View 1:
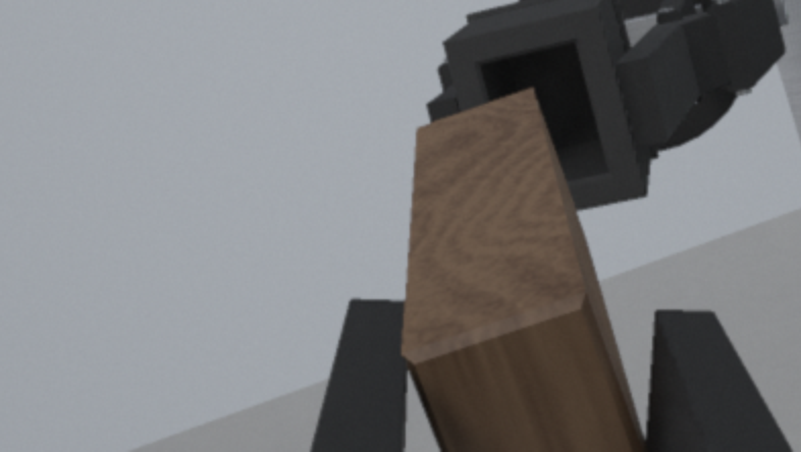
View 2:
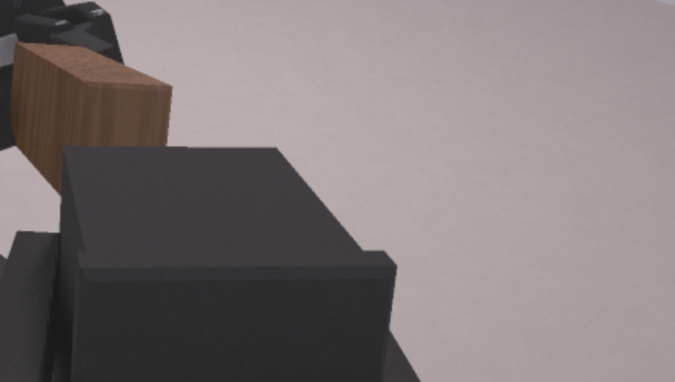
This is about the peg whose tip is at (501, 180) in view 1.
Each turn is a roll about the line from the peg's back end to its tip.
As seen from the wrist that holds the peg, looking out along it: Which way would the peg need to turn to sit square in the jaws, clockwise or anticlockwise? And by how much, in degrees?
Clockwise, 22°
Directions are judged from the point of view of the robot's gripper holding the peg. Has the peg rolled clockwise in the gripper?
No
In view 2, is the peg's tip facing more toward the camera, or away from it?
Toward
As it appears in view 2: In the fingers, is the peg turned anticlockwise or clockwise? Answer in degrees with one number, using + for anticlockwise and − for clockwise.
-22
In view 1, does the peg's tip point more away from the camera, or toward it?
Away
